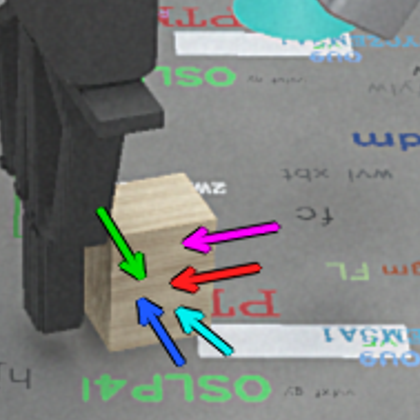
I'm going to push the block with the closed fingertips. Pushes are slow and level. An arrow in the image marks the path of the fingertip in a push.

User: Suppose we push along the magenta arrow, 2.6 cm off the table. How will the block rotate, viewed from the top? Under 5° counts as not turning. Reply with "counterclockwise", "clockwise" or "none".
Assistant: none
